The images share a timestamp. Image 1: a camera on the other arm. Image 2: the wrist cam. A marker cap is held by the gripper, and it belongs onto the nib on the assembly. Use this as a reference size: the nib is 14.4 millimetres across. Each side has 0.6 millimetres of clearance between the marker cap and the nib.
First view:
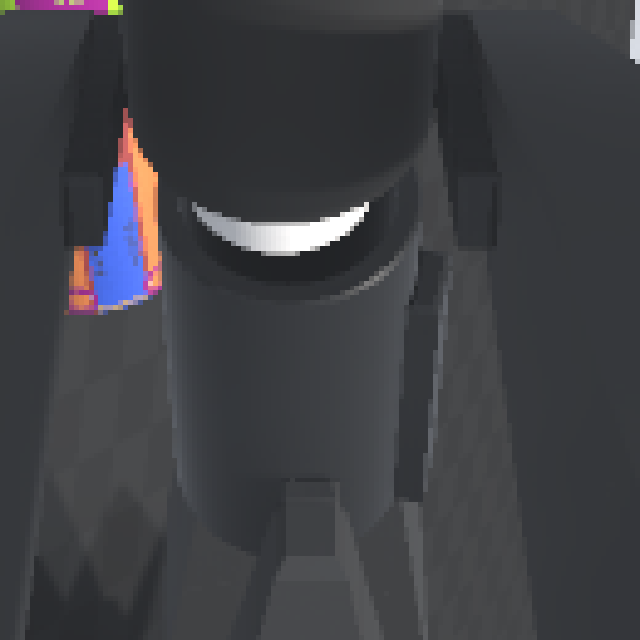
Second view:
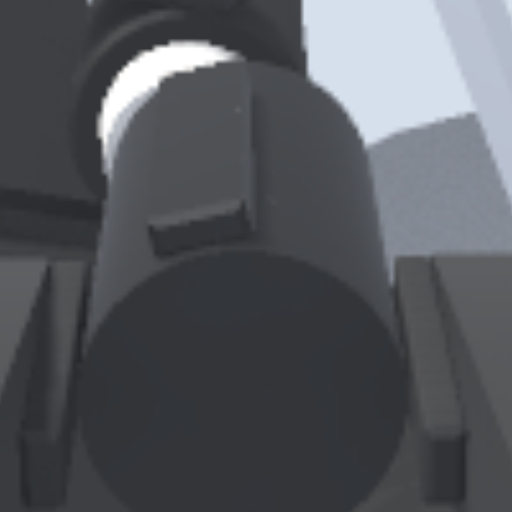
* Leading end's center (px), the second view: (241, 185)
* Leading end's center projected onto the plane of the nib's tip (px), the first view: (288, 170)
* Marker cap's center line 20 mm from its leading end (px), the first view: (289, 344)
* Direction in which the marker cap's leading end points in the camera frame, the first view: [0.00, -0.65, -0.76]
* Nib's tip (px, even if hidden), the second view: (187, 181)
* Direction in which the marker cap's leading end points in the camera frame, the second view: [0.00, -0.38, 0.92]
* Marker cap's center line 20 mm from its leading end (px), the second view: (241, 289)
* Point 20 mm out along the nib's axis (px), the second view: (181, 284)

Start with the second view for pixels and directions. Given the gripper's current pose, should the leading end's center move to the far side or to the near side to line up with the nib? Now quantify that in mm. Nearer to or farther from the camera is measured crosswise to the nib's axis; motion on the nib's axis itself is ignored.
0.7 mm to the far side
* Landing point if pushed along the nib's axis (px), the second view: (241, 173)
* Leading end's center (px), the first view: (288, 193)
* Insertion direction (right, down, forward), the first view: [0.00, -0.65, -0.76]
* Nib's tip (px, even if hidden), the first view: (280, 217)
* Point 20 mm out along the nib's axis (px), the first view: (280, 370)

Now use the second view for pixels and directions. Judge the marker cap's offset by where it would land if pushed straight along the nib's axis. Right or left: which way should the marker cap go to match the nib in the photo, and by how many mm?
Left, 4.0 mm

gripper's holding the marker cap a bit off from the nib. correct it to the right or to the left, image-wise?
to the left

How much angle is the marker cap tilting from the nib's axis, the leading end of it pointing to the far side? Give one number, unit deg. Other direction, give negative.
0

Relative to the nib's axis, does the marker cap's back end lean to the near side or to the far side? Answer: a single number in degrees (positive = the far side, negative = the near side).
0

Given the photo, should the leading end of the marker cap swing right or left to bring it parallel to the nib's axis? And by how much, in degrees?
0°
